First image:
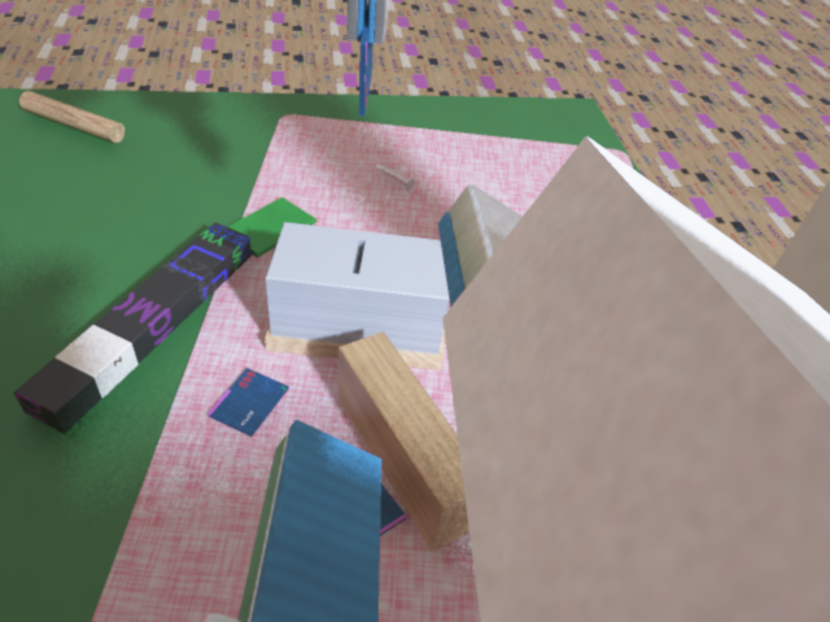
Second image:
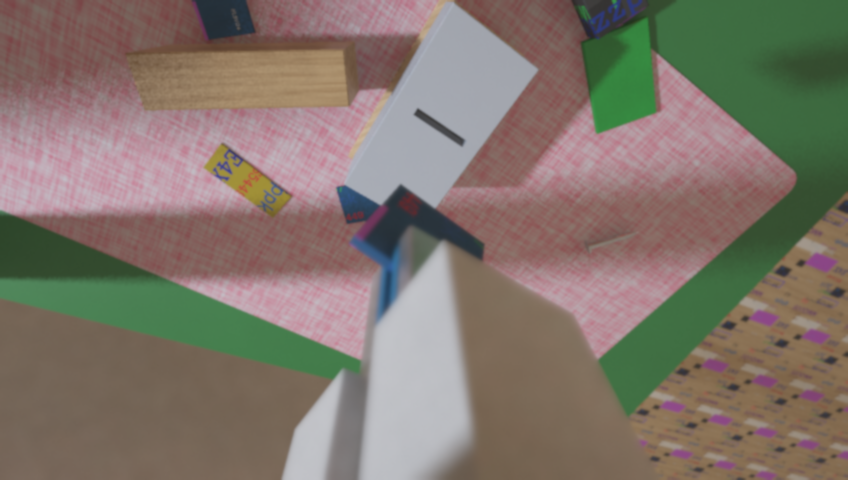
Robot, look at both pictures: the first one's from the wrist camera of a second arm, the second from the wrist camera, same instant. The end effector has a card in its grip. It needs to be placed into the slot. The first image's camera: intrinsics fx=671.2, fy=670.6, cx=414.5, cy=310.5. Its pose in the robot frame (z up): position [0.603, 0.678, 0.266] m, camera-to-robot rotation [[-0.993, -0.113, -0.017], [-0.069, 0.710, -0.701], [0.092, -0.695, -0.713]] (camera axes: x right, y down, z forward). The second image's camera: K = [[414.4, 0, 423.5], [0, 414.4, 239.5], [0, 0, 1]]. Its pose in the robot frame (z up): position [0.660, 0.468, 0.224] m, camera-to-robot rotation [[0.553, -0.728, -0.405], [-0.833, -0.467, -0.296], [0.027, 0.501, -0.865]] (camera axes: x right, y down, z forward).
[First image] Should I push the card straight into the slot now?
No. Tilt the card's rear end 13.9 degrees further from the camera, pivoting on its leading end. Move the card 6.3 mm further from the camera. Then slide it straight in.
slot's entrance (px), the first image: (359, 256)
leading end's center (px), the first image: (365, 94)
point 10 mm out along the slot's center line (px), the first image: (359, 240)
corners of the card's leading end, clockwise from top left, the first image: (367, 72), (372, 73), (364, 116), (359, 115)
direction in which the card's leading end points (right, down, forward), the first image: [-0.08, 0.50, 0.86]
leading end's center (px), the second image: (440, 217)
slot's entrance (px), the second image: (440, 128)
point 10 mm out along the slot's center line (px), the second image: (442, 134)
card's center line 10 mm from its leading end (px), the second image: (433, 232)
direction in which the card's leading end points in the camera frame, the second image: [0.18, -0.38, 0.91]
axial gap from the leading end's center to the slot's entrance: 88.6 mm
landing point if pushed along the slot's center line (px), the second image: (427, 120)
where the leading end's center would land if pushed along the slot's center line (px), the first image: (358, 264)
